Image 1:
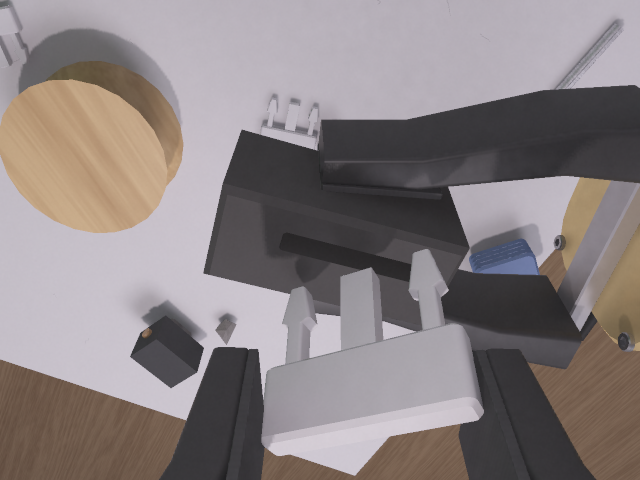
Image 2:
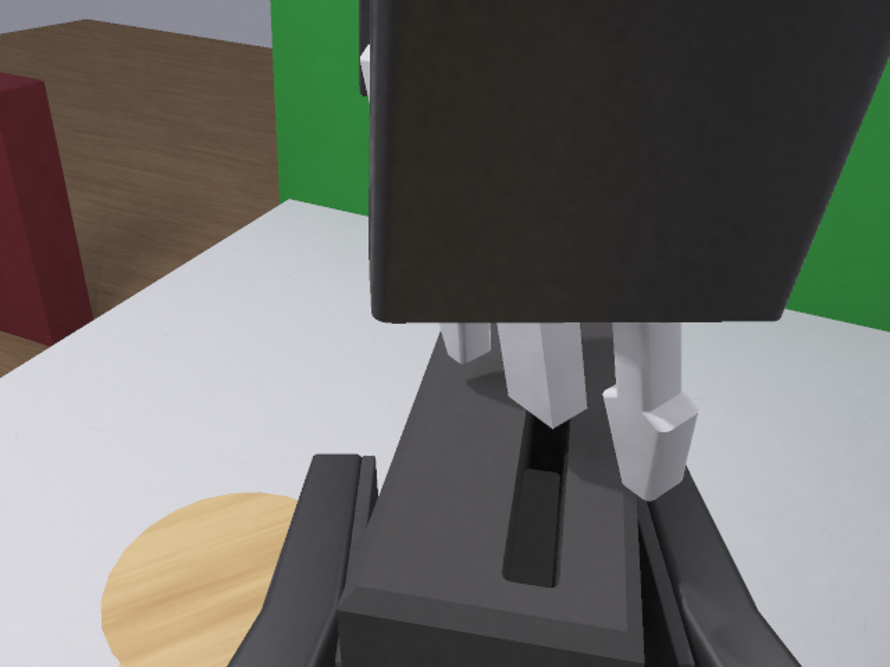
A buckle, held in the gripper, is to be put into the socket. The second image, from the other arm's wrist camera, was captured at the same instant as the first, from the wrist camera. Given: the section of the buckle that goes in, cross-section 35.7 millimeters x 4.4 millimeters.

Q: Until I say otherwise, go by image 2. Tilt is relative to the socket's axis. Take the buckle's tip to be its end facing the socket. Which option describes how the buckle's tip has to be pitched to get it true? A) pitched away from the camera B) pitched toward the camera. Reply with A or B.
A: B
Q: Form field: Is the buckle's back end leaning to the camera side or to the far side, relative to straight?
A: The back end leans 3° to the camera side.
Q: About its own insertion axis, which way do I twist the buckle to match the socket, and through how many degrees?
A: Clockwise, through 43 degrees.
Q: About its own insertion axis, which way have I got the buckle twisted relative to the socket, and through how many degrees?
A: Counterclockwise, through 43 degrees.
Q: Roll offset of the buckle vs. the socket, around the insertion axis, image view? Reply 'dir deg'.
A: ccw 43
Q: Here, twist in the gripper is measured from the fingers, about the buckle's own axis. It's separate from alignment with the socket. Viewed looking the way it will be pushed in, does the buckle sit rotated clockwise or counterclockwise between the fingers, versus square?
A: counterclockwise
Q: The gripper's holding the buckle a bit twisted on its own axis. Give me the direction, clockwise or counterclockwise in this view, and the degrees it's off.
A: Counterclockwise, 26°
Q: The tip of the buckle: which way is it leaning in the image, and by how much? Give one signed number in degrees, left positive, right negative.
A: -10°
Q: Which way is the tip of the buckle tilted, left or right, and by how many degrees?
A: Right, 10 degrees
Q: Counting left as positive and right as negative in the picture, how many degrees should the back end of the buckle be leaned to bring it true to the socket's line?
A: -10°
